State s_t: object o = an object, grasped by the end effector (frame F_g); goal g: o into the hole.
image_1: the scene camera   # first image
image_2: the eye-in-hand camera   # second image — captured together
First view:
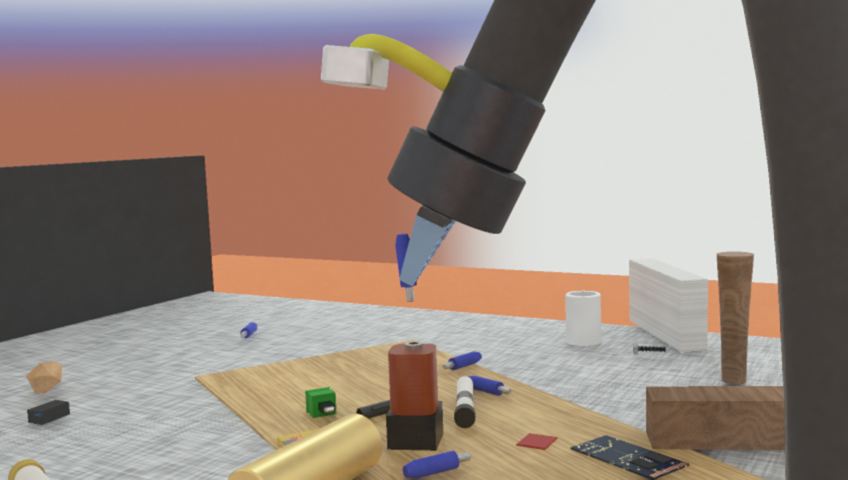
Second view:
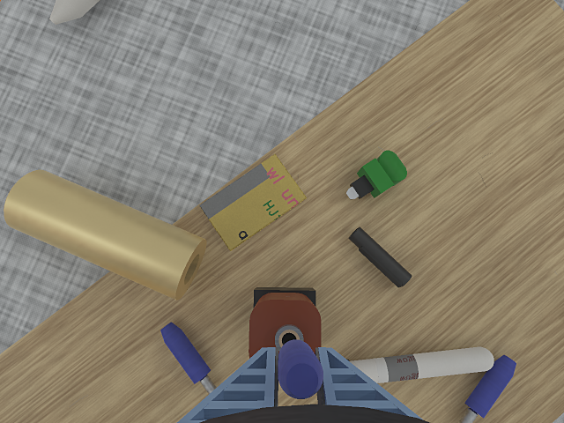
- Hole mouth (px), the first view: (413,343)
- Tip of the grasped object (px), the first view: (410,301)
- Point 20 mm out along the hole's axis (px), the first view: (412,314)
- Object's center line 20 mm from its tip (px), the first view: (407,272)
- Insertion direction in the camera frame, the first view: [0.04, 0.99, 0.13]
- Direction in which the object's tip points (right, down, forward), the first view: [0.13, 0.99, 0.11]
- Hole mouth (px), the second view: (289,340)
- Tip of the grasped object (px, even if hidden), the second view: (294,353)
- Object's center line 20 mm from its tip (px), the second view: (297,362)
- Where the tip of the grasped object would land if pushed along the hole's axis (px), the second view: (292,338)
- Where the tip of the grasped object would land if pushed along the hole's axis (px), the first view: (412,342)

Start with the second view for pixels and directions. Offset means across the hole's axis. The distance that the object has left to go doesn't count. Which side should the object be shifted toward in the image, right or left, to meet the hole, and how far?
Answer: Left, 1 mm

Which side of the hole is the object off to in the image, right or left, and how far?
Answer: Right, 1 mm

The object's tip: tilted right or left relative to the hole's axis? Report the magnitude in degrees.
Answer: 0°

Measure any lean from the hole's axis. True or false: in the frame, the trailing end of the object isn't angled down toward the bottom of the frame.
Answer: True

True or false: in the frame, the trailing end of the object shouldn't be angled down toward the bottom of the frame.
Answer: False

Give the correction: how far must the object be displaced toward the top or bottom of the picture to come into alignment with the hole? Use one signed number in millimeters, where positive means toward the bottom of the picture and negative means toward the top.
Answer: +1 mm

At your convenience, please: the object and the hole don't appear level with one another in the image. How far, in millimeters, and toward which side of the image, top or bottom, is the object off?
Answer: Toward the top, 1 mm
